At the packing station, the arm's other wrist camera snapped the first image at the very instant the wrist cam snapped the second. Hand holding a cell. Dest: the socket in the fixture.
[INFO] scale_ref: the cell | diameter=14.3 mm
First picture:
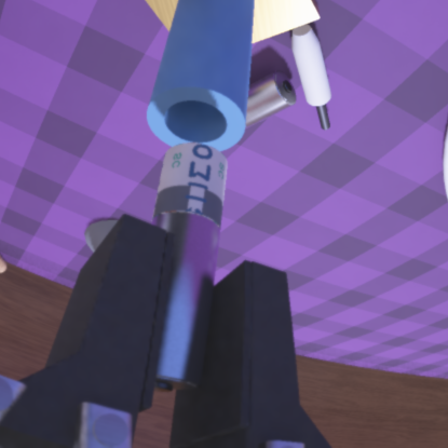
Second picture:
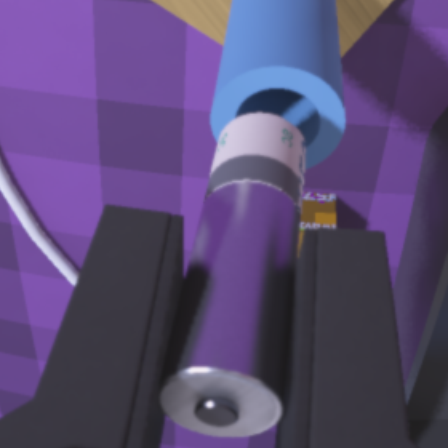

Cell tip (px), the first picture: (195, 160)
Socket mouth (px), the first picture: (195, 122)
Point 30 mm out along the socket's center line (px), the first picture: (173, 234)
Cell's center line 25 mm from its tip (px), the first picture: (180, 261)
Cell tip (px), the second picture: (262, 147)
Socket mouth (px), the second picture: (277, 123)
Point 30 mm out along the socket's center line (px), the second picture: (269, 248)
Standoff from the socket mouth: 9 mm
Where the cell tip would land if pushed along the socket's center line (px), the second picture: (264, 114)
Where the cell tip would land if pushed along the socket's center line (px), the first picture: (201, 129)

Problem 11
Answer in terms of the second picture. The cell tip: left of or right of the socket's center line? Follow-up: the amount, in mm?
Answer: 2 mm left

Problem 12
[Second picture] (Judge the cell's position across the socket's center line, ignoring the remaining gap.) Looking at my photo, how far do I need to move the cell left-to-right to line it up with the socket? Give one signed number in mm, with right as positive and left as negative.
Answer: +2 mm

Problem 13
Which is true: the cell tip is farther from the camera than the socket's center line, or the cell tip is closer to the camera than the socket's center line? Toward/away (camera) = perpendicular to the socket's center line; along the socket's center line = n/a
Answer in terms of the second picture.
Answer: Closer

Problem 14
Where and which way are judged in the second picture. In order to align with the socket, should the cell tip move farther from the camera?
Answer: Yes

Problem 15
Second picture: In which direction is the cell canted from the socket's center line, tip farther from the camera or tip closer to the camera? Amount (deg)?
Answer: 2° farther

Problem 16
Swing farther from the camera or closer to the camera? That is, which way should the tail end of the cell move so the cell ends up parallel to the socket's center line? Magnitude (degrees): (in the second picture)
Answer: 2° farther

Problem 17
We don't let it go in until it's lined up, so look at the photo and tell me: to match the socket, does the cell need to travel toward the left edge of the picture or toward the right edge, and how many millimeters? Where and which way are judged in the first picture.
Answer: Toward the left edge, 2 mm

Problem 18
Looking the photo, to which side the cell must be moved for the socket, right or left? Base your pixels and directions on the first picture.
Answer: Left

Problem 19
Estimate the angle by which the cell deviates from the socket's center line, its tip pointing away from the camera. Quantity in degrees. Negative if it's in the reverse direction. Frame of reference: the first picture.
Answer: -3

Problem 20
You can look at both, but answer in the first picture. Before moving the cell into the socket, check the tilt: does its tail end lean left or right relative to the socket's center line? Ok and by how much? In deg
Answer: 1° right
